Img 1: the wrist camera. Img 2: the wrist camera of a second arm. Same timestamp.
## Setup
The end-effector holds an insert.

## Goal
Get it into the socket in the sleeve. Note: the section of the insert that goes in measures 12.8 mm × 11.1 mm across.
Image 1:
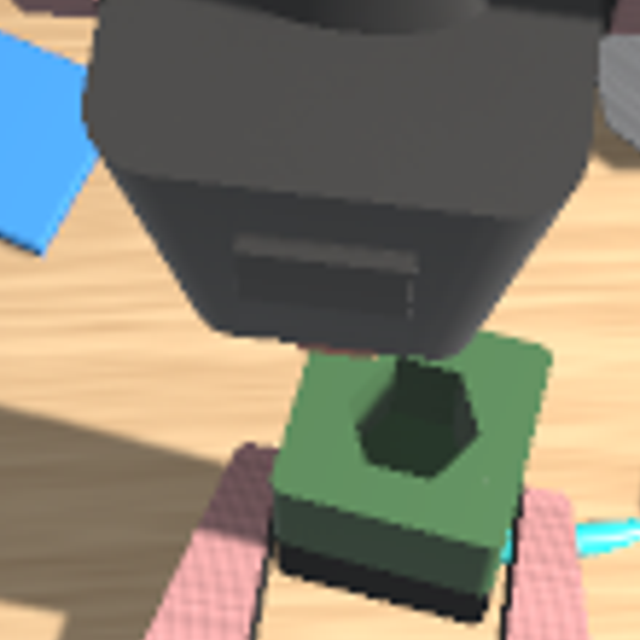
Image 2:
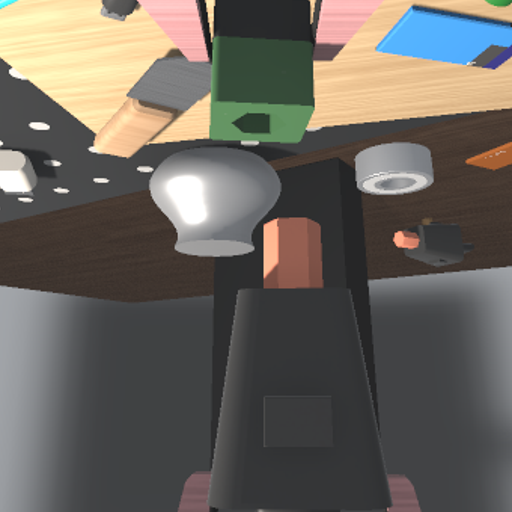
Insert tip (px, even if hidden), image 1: [344, 298]
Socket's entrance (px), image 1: [413, 417]
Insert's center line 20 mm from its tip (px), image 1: [347, 198]
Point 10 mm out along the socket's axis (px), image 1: [418, 380]
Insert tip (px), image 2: [291, 223]
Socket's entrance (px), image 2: [259, 123]
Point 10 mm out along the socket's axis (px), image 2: [259, 163]
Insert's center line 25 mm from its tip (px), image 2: [294, 341]
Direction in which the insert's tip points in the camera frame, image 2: [0.00, -0.93, 0.36]
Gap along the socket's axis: 24 mm
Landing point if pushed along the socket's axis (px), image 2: [289, 125]
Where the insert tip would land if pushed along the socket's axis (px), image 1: [340, 396]

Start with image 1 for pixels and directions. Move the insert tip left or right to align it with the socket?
Right

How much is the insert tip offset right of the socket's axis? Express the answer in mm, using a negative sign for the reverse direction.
-7

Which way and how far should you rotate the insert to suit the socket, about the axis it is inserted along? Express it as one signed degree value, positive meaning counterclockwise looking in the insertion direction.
-8°

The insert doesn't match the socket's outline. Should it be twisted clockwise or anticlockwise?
clockwise

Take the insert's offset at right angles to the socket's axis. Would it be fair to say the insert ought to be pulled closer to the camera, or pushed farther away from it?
pulled

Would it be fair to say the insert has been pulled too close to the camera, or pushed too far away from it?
pushed
